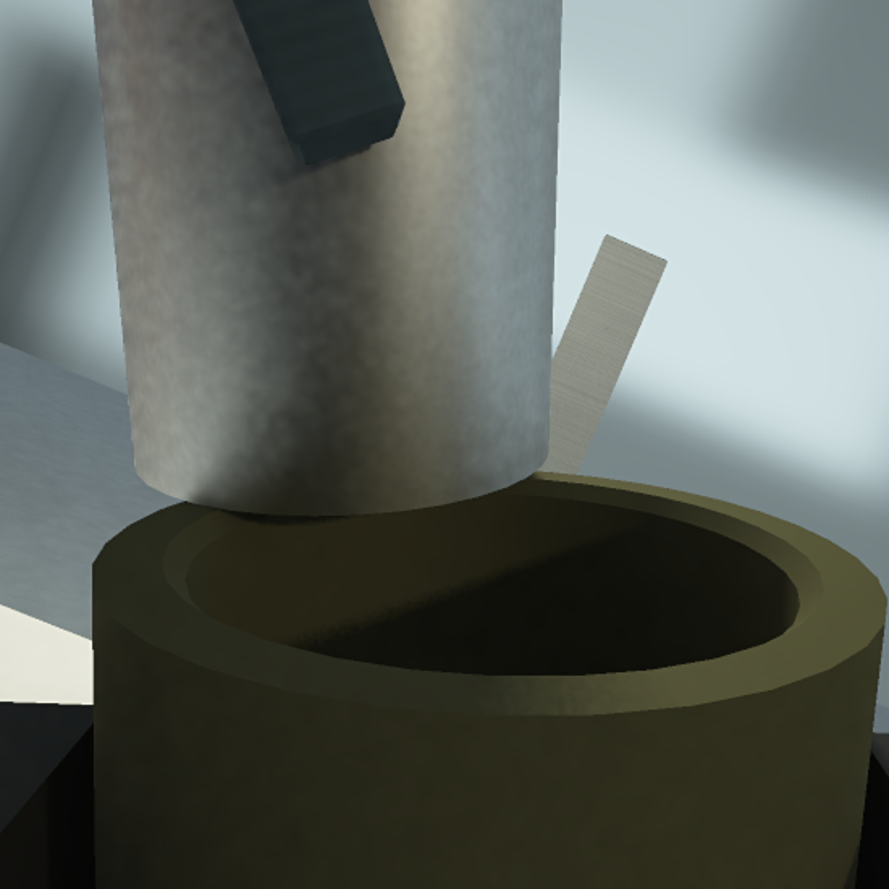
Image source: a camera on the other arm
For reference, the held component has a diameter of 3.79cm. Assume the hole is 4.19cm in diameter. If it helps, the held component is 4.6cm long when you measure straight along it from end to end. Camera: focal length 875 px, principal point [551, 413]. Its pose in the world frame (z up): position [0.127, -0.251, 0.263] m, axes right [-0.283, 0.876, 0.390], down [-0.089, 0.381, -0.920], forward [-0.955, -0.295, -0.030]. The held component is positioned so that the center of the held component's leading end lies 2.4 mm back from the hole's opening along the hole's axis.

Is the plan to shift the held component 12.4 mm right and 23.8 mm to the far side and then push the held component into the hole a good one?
Not yet. That move goes the wrong way. Swing the held component's tail end 3° right and 6° to the far side, pivoting on its leading end. Move the held component 12.4 mm right and 23.8 mm to the near side. Then guide it straight in.
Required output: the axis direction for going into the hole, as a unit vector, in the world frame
[-0.20, 0.29, -0.94]
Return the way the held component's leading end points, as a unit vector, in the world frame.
[-0.31, 0.27, -0.91]
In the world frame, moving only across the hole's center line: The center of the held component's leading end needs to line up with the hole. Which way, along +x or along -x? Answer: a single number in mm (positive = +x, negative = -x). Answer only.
+15.7
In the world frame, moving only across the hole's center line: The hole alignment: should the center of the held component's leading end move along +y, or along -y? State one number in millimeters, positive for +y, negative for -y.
+21.5
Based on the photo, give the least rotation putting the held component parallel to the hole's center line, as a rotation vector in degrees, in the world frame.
[0, -6, -2]
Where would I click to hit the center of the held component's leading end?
[352, 445]
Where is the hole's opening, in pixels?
[500, 541]
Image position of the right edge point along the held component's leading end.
[547, 443]
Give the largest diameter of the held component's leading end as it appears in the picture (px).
413 px
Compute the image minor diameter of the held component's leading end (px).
116 px
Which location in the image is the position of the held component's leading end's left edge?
[144, 446]
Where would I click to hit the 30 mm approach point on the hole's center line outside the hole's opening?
[523, 109]
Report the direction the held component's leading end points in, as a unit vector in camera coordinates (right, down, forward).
[-0.03, 0.97, 0.25]
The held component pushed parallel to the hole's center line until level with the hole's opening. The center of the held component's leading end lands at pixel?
[351, 469]
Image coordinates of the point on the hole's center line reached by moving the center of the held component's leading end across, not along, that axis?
[502, 509]
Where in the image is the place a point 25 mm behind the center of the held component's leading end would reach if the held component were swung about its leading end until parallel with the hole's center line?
[359, 178]
